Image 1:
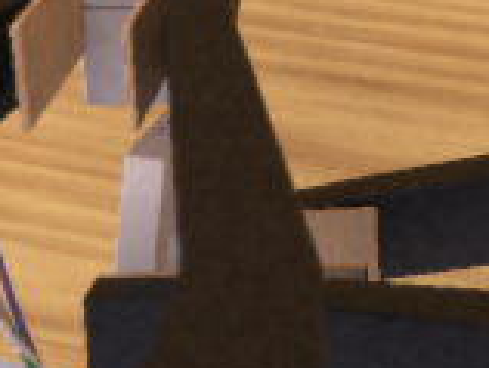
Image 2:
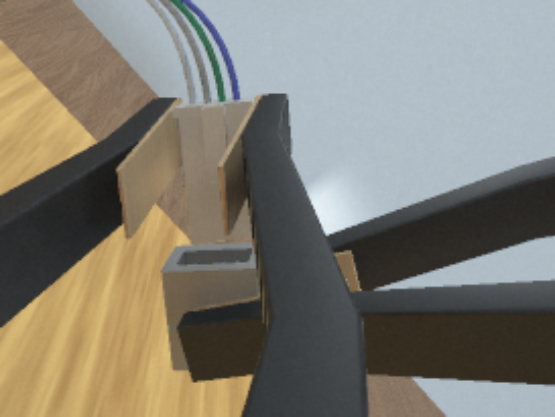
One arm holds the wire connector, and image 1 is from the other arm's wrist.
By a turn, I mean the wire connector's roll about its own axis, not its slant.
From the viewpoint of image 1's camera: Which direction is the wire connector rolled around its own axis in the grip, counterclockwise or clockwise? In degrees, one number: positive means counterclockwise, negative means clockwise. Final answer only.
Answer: -5

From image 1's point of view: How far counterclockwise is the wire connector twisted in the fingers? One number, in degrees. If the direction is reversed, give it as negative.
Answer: -5

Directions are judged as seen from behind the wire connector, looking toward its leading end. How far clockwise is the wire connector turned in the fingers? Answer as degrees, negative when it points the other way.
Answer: -5

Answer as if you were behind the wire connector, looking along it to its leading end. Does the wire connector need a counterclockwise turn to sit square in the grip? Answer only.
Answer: no
